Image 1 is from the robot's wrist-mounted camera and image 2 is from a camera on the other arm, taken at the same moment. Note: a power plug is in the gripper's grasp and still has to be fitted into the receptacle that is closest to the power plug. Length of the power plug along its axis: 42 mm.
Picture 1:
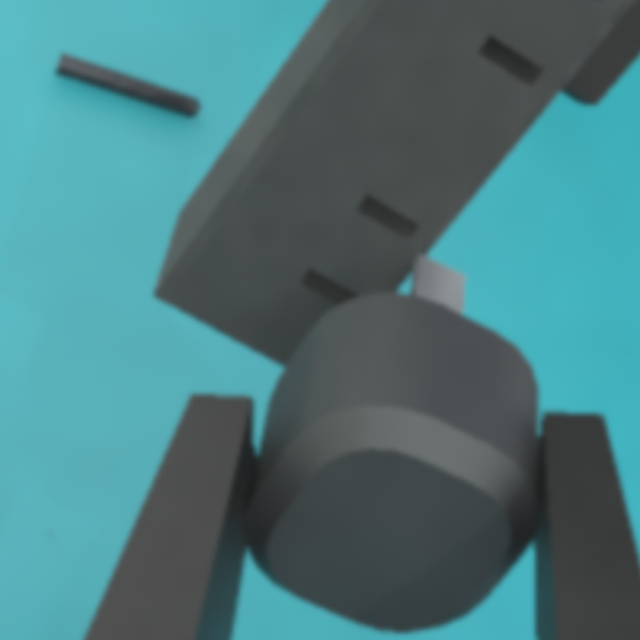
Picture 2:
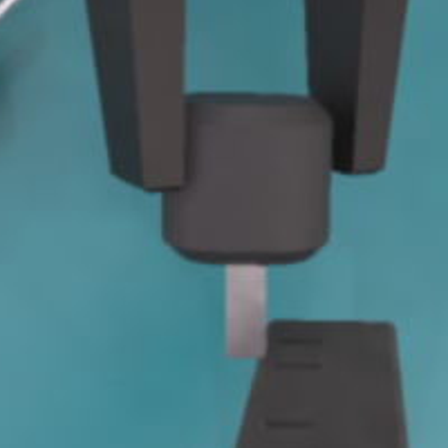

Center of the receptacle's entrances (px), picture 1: [358, 254]
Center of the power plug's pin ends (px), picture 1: [413, 303]
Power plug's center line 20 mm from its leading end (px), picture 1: [402, 407]
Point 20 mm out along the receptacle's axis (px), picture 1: [345, 353]
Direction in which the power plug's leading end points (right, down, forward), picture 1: [0.04, -0.55, 0.84]
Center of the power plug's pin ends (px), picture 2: [246, 346]
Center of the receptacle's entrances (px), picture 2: [299, 353]
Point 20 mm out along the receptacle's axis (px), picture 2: [300, 238]
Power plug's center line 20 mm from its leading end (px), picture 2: [246, 231]
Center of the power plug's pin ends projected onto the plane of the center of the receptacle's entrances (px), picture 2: [246, 348]
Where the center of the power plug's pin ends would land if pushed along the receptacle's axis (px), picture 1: [413, 301]

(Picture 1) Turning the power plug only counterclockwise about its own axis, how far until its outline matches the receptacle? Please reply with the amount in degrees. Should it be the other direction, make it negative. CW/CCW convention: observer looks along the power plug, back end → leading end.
-4

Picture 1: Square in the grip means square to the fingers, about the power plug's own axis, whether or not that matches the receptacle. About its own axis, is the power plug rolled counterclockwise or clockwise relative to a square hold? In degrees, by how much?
Clockwise, 28 degrees

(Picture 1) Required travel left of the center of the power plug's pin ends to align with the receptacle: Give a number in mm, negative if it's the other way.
+7.2

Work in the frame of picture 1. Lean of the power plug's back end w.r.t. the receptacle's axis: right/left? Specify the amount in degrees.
Left, 1 degree

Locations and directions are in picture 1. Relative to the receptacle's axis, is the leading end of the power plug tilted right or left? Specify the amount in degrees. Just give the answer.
Right, 1 degree

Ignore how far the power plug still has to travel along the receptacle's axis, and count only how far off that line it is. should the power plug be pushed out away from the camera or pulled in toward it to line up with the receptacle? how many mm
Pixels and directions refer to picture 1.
pulled in toward the camera, 6.1 mm

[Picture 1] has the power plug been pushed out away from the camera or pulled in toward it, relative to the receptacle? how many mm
pushed out away from the camera, 6.1 mm

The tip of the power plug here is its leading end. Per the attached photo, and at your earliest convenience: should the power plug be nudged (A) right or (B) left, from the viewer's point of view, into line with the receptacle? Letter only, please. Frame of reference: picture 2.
A

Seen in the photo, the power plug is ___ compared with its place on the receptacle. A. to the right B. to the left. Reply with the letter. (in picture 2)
B

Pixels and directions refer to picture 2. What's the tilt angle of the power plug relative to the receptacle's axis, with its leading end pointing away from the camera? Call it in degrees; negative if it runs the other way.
-1
